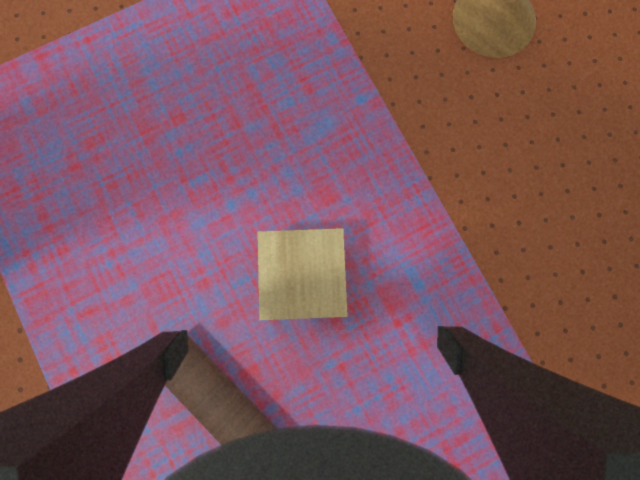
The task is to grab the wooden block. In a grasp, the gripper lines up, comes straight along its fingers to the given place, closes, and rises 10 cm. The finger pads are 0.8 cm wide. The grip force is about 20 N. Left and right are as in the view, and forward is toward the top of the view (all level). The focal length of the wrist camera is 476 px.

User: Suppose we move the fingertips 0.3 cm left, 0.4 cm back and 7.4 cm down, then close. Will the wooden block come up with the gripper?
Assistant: No.

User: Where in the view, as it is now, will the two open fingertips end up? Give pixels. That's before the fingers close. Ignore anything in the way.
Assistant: (220, 339) and (392, 336)

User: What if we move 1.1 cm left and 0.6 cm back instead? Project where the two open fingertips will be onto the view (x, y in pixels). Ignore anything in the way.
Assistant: (155, 358) and (405, 353)

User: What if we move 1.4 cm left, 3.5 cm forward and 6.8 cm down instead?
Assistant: (197, 259) and (369, 257)
